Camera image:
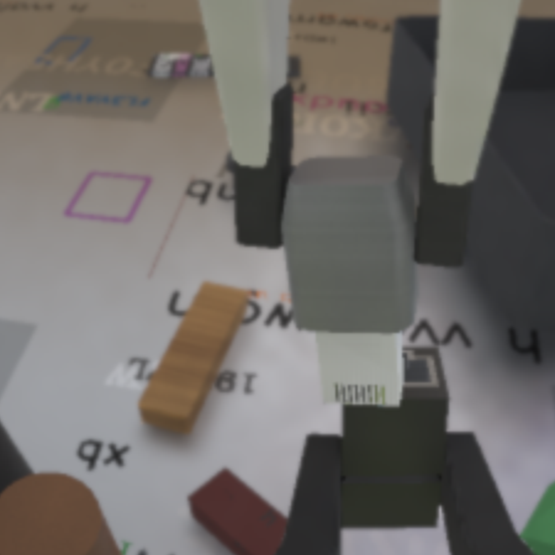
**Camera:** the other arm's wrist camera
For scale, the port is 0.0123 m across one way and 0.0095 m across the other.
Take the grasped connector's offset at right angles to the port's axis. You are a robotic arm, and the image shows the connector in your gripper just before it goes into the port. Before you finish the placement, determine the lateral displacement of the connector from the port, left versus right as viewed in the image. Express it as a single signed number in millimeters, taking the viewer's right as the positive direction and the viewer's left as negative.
-4.5 mm
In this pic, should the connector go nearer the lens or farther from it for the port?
Farther
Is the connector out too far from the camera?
No
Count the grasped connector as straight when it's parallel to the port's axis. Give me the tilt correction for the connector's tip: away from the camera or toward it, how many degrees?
Toward the camera, 4°
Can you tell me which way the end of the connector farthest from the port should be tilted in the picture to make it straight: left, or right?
Right
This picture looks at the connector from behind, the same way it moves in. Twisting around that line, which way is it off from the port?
Clockwise.
